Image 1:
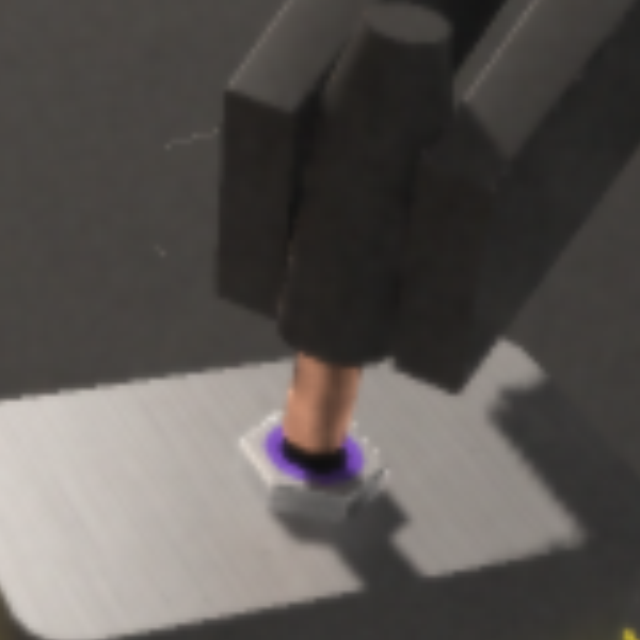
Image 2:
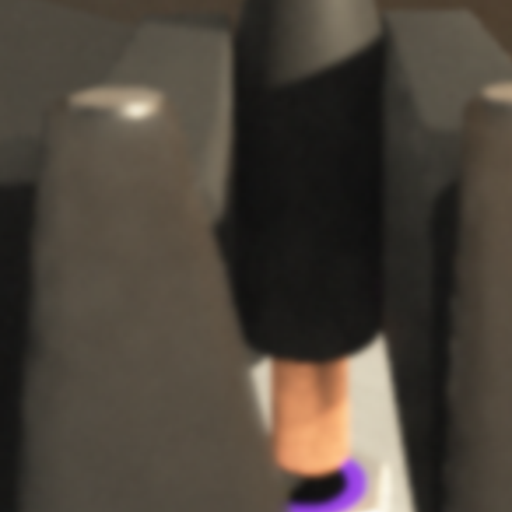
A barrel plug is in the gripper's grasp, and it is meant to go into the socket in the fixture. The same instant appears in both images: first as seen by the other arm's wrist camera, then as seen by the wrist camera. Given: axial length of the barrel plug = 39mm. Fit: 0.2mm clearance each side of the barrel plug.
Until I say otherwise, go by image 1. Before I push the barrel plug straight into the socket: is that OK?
Yes. It's lined up and straight, so guide it straight in.
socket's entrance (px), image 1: (314, 452)
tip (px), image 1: (312, 438)
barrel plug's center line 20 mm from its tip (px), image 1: (358, 237)
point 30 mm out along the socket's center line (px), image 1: (385, 144)
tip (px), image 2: (310, 459)
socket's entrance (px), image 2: (306, 482)
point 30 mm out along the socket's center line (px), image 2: (303, 98)
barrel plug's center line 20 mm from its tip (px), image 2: (308, 208)
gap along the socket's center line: 2 mm
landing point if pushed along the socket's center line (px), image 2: (310, 478)
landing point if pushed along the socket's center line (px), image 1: (309, 453)

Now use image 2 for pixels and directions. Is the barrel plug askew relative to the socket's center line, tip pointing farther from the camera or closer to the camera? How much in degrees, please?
0°
